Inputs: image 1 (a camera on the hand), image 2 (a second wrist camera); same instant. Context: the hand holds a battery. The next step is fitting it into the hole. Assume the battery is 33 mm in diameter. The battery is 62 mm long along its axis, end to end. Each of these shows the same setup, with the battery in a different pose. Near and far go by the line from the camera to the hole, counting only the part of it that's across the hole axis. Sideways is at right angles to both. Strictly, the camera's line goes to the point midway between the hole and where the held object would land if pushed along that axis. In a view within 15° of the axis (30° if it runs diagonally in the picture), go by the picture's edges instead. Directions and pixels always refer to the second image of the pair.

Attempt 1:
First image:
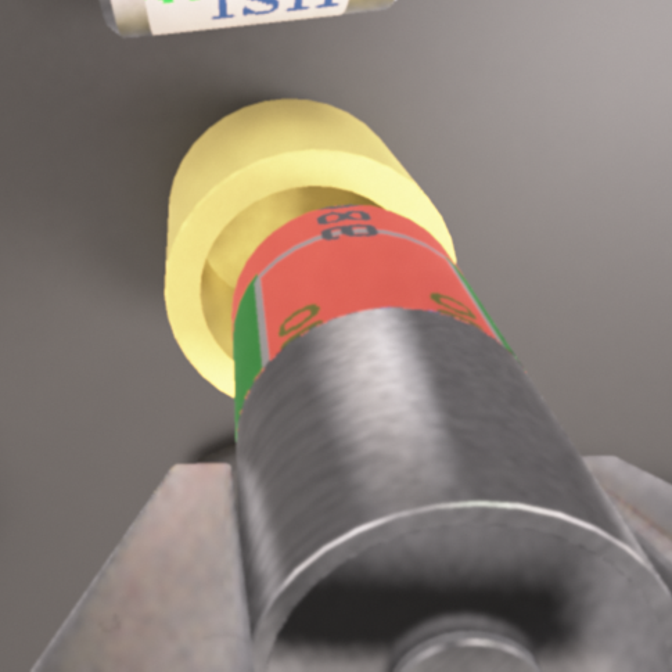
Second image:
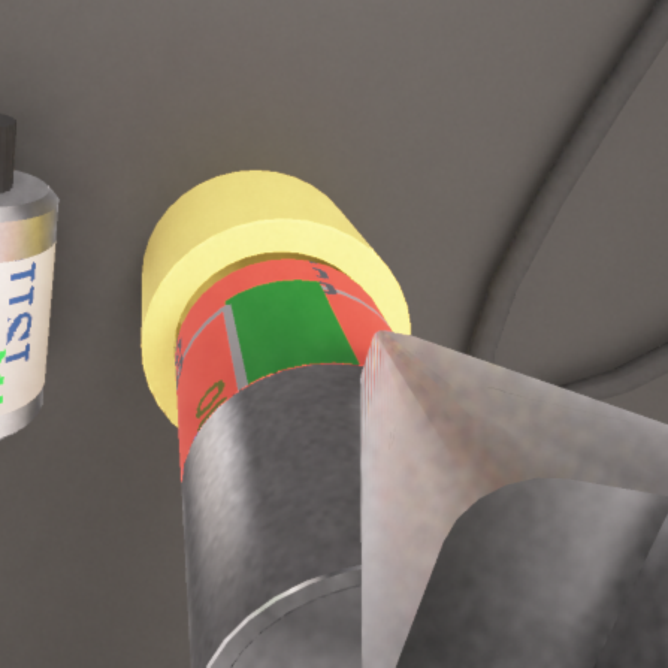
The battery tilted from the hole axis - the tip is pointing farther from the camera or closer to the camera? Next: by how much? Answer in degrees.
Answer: 2° closer

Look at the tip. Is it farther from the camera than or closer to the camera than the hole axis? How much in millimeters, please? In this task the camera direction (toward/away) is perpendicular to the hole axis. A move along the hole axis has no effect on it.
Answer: 4 mm closer

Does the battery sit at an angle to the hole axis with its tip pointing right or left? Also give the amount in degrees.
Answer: 1° right

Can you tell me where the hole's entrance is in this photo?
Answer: (275, 348)

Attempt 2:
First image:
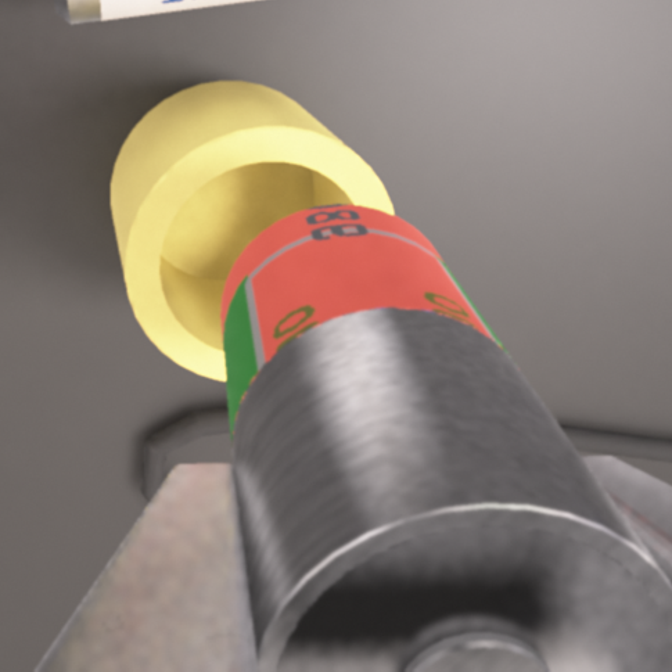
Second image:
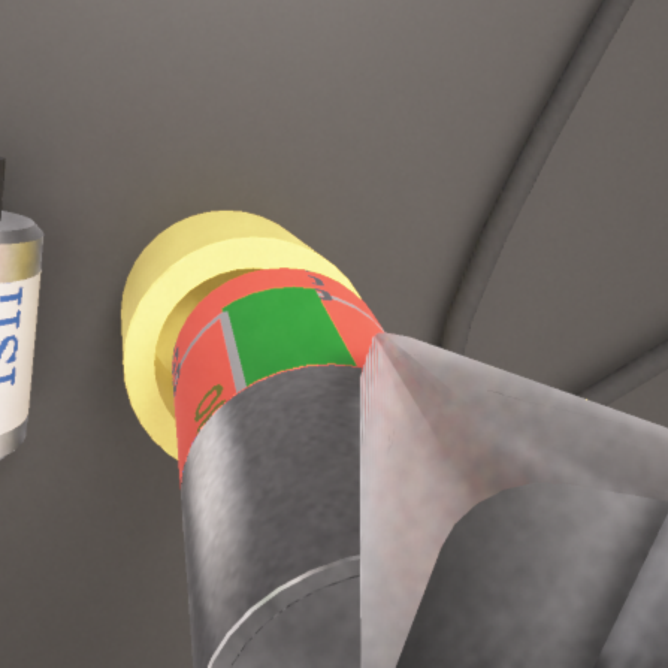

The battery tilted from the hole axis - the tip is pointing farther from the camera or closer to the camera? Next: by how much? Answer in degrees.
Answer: 6° closer

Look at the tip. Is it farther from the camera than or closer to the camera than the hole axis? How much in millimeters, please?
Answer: 5 mm closer

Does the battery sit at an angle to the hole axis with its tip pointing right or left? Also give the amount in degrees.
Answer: 6° right

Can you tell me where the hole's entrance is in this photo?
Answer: (250, 362)

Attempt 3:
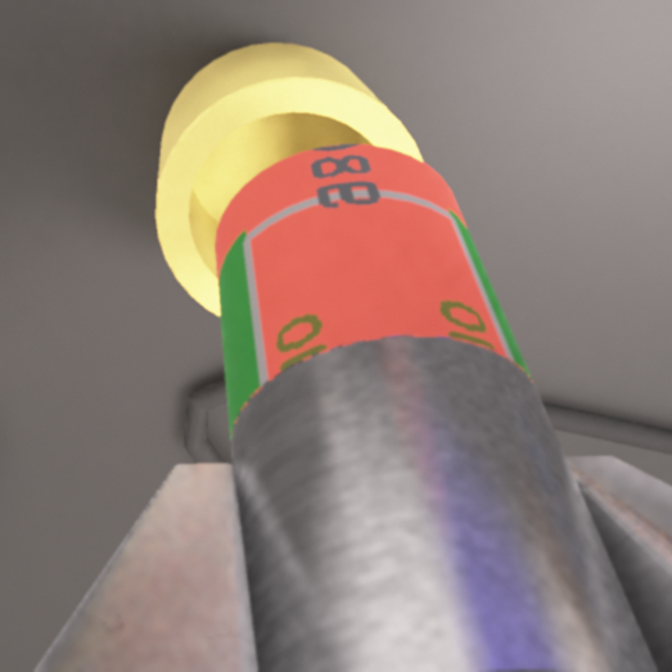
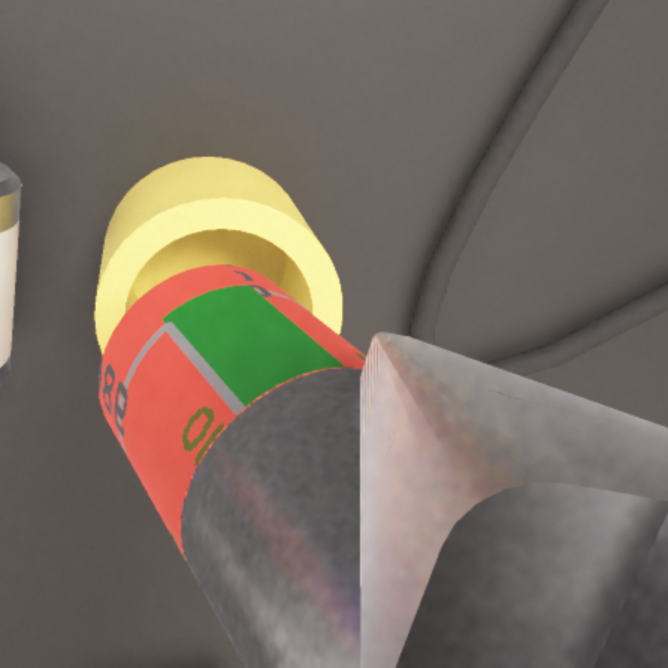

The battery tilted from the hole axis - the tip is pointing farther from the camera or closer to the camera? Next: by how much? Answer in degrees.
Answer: 7° closer

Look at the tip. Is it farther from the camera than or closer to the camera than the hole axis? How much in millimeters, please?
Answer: 5 mm closer

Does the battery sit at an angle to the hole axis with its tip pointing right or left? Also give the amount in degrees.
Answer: 19° left

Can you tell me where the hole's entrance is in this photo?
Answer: (218, 318)

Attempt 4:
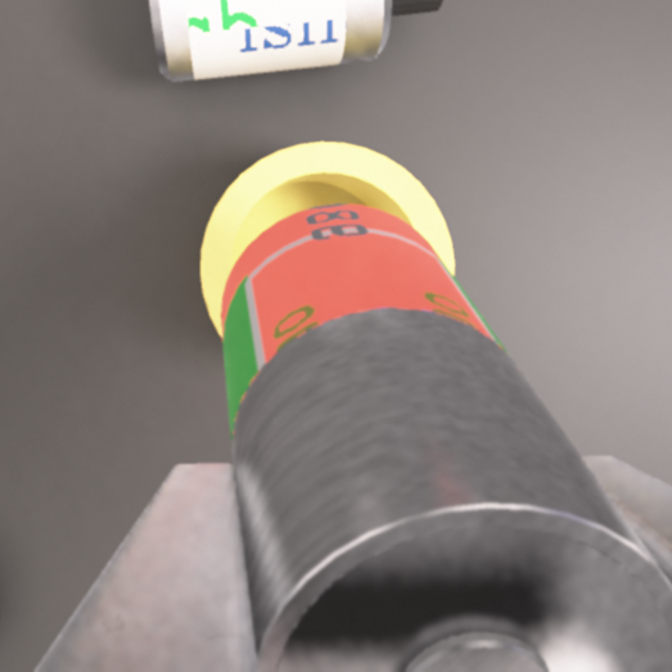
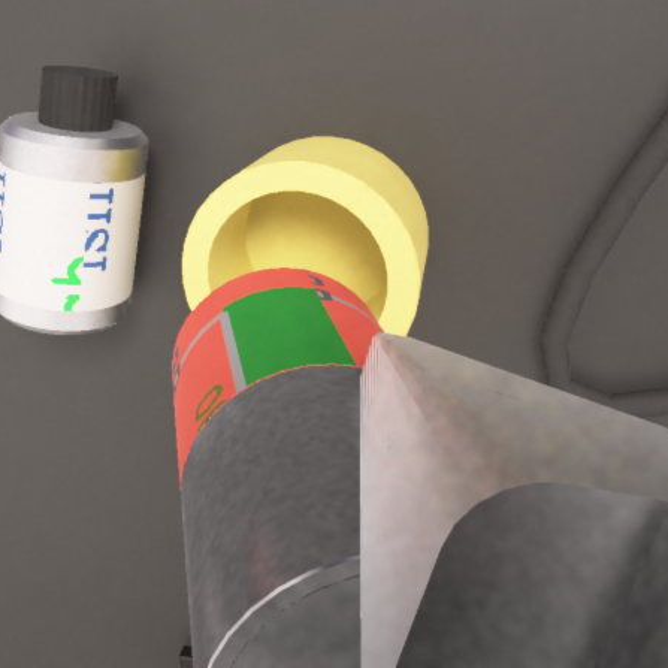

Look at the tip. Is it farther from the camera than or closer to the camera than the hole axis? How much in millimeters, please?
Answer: 2 mm farther

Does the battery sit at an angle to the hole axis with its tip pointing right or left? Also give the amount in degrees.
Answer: 21° left

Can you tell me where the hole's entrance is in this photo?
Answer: (293, 279)
